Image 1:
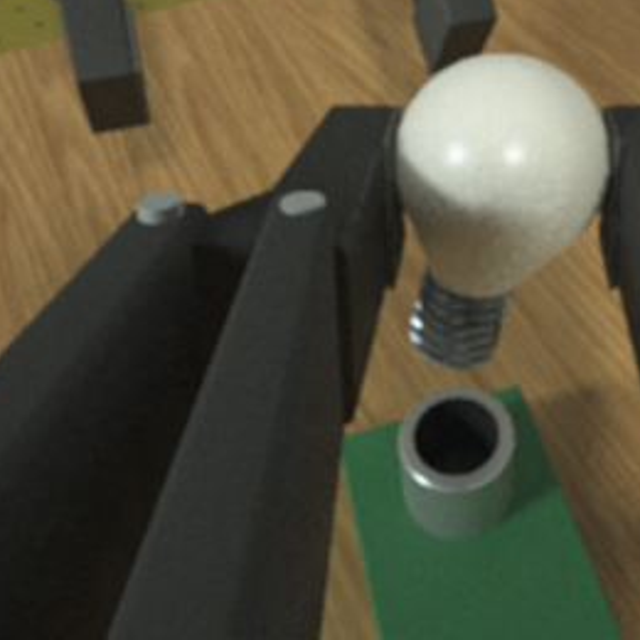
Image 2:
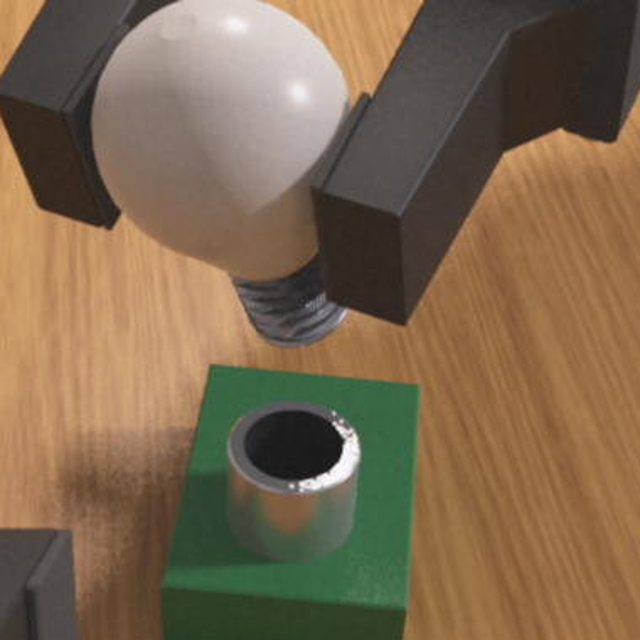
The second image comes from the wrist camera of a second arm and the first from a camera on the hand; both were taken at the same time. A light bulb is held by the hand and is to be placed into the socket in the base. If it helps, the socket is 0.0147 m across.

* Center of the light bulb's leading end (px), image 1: (451,342)
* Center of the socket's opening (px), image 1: (456,435)
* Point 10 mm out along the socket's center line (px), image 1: (454,399)
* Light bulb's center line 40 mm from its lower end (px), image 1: (516,108)
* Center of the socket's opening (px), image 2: (294,444)
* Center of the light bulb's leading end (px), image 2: (302,311)
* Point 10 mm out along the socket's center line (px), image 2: (296,394)
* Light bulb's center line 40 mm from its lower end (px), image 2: (200,75)
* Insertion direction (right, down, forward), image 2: [-0.07, 0.71, 0.70]
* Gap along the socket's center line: 24.8 mm
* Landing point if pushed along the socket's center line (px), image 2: (295,443)
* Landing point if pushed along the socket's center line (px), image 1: (456,437)

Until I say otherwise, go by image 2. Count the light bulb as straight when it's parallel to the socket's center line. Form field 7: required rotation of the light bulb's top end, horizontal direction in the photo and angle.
Right, 19°

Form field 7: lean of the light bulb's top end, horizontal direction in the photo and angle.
Left, 19°

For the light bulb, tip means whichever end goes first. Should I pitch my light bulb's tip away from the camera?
No.

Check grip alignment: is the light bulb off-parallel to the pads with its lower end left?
No
